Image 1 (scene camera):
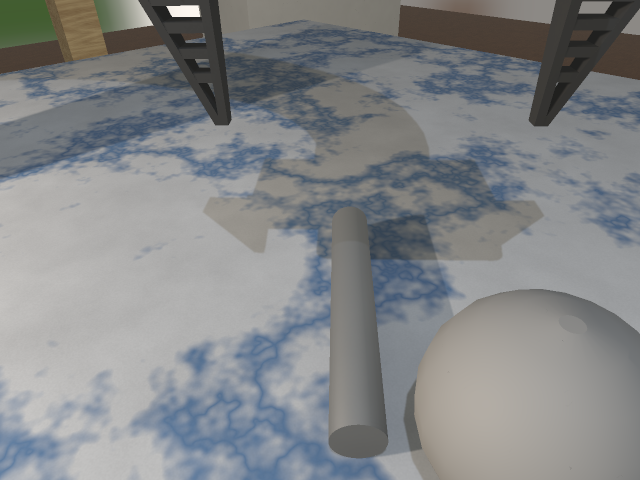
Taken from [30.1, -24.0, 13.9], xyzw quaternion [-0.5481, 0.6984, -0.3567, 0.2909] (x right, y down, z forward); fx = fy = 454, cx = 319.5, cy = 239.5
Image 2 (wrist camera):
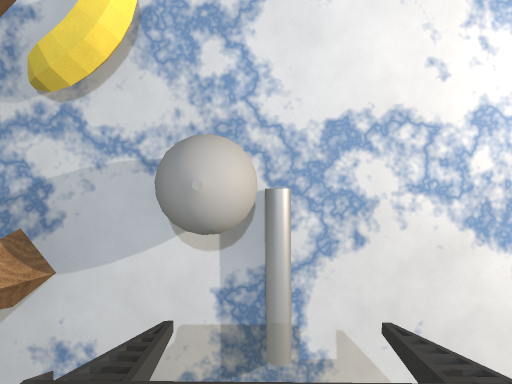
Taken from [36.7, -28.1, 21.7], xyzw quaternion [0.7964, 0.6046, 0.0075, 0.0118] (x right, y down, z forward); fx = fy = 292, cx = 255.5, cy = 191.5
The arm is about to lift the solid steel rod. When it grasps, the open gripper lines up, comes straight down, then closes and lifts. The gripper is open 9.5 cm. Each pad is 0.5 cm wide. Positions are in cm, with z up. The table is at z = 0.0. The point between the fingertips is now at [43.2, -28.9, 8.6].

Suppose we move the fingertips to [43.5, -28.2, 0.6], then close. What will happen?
It's held firmly, and lifts cleanly.
